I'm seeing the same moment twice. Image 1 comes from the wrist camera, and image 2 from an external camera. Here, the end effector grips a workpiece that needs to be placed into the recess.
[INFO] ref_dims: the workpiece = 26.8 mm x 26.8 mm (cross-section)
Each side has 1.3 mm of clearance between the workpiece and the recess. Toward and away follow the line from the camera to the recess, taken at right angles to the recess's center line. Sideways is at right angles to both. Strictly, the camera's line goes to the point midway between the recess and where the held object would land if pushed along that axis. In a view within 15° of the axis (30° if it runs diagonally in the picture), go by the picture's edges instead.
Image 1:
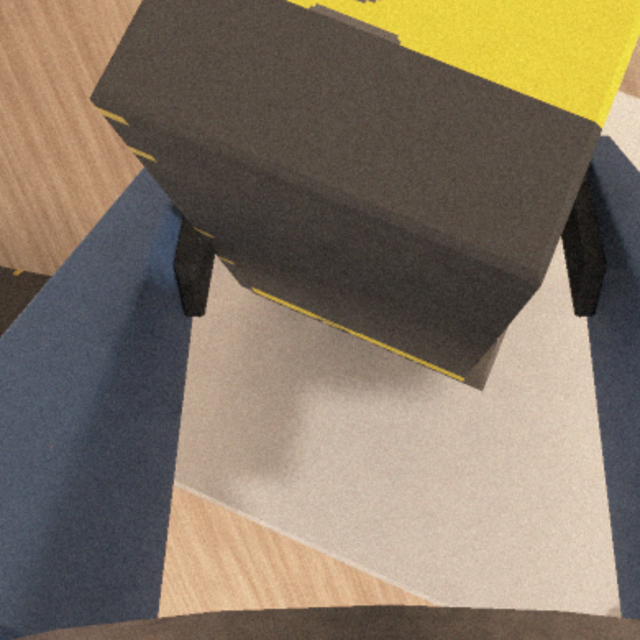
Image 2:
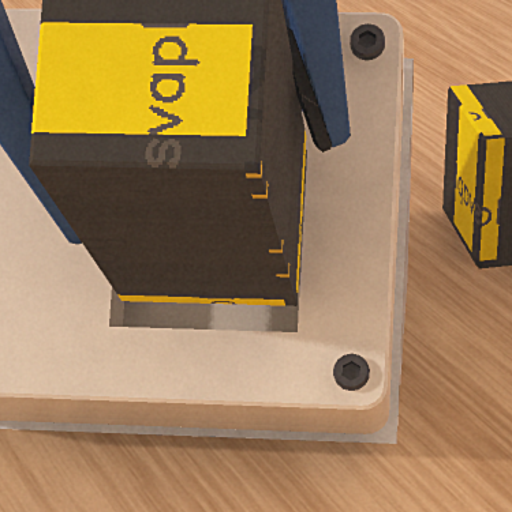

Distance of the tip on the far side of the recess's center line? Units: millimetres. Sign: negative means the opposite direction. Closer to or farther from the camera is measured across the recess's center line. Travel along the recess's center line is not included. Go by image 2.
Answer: +1
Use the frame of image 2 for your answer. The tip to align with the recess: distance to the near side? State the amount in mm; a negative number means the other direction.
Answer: +1
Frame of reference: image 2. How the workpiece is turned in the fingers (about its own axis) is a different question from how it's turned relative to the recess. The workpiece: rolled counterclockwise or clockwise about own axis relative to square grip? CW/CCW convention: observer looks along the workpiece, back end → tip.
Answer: clockwise
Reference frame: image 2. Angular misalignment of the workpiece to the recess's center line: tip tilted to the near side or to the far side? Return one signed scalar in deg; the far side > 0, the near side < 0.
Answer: 0
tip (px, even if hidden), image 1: (397, 226)
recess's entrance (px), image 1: (413, 227)
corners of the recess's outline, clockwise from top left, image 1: (350, 76), (572, 165), (482, 391), (249, 291)
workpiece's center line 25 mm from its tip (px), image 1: (399, 161)
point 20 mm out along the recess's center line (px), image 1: (418, 180)
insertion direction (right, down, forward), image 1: [0.00, 0.27, 0.96]
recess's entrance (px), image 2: (208, 237)
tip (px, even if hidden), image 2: (214, 219)
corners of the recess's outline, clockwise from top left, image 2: (121, 146), (307, 149), (297, 332), (108, 326)
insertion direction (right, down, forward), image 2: [0.09, 0.15, 0.98]
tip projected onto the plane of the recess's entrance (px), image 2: (218, 228)
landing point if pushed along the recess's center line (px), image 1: (397, 234)
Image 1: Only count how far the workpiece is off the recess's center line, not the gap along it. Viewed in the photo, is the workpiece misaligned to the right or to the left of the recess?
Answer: Left
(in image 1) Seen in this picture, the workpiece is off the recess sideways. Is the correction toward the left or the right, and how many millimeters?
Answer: Toward the right, 2 mm
